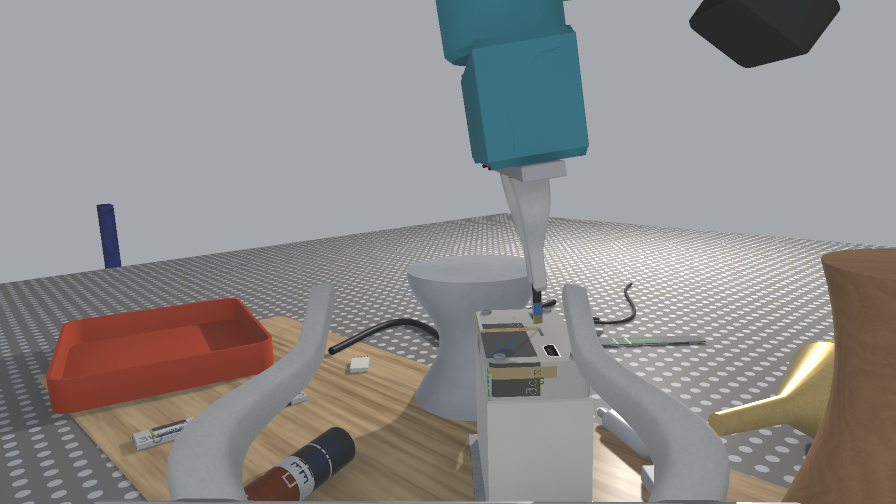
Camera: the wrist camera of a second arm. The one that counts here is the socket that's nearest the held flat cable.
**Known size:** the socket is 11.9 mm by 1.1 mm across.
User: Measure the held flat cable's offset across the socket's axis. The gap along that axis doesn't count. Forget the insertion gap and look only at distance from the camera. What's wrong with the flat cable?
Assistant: Too far from the camera.
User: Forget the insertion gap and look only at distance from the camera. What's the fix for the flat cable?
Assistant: Move it toward the camera.
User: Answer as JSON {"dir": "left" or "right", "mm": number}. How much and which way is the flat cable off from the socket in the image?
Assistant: {"dir": "left", "mm": 1.1}
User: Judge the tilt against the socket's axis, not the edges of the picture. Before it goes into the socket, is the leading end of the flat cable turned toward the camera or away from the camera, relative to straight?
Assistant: toward
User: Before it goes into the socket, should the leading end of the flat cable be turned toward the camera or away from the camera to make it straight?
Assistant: away
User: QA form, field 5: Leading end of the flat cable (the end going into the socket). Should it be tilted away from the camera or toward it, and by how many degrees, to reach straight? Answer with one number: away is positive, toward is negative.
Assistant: 15°
